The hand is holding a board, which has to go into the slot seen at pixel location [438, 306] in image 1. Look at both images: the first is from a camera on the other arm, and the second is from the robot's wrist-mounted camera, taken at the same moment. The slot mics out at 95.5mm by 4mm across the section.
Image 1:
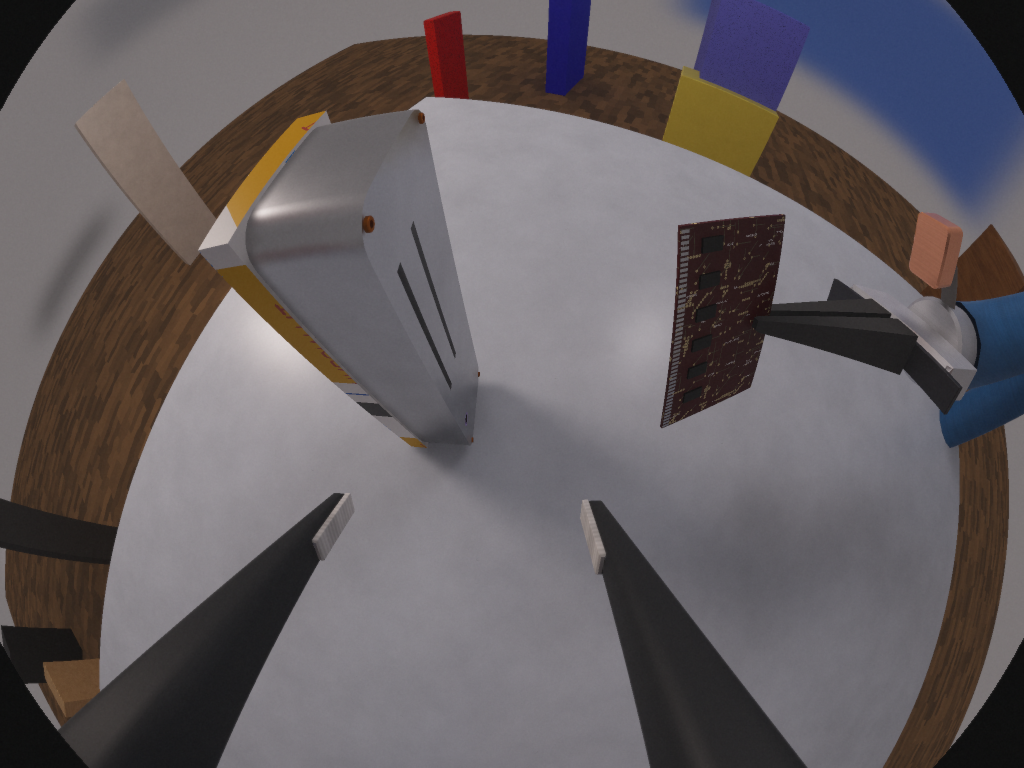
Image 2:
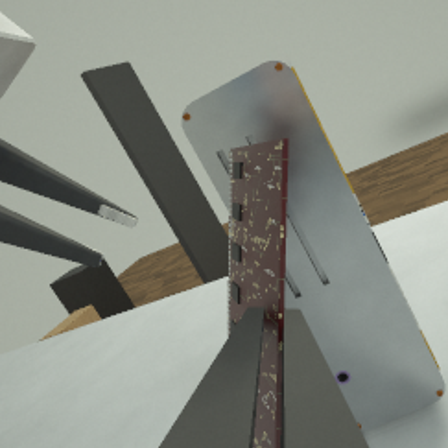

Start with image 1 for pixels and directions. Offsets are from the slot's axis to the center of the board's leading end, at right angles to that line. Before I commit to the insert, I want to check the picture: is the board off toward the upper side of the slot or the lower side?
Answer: It's off toward the lower side in the picture.
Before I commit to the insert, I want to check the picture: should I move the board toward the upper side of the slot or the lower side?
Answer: Move it toward the upper side in the picture.
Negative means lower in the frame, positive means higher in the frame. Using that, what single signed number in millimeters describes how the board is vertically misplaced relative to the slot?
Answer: -10 mm
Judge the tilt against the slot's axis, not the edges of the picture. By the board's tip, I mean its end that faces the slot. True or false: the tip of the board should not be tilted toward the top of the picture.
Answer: False
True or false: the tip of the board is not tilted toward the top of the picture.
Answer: True
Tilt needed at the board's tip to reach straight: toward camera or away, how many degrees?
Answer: Away, 12°
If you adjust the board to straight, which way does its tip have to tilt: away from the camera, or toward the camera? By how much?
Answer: Away from the camera, 12 degrees
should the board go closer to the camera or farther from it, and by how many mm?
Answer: farther from the camera, 19 mm
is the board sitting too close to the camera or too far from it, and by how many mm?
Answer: too close to the camera, 19 mm
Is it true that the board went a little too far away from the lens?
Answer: No
